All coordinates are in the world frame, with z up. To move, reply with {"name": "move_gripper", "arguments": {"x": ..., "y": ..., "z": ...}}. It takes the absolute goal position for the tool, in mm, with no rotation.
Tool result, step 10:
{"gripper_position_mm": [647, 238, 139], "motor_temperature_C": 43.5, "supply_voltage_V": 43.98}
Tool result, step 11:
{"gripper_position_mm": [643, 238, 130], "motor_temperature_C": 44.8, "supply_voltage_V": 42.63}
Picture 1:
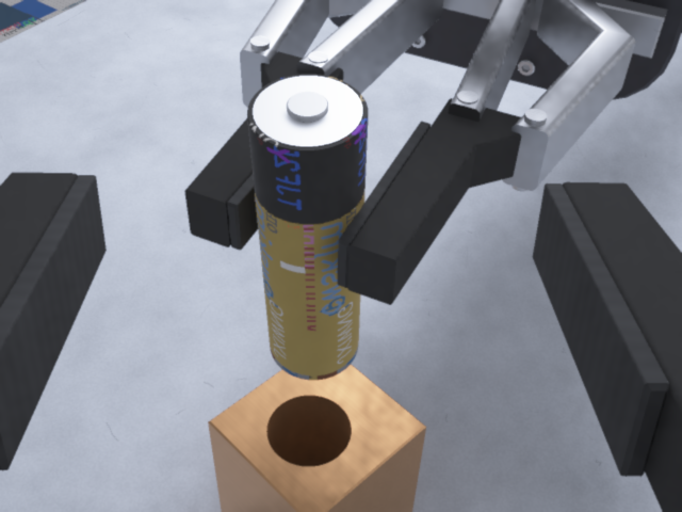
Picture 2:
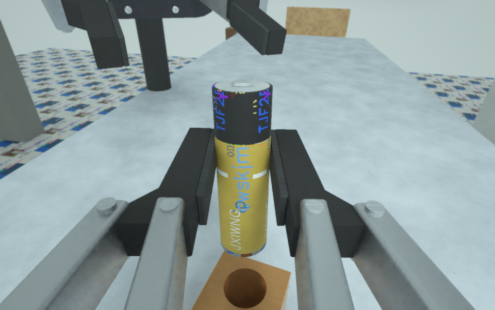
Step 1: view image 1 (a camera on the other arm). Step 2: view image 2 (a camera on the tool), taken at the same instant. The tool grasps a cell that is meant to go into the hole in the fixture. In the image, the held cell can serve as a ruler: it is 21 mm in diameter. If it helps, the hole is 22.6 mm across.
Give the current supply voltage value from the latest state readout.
42.63 V
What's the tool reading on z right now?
130
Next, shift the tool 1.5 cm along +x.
{"name": "move_gripper", "arguments": {"x": 658, "y": 238, "z": 130}}
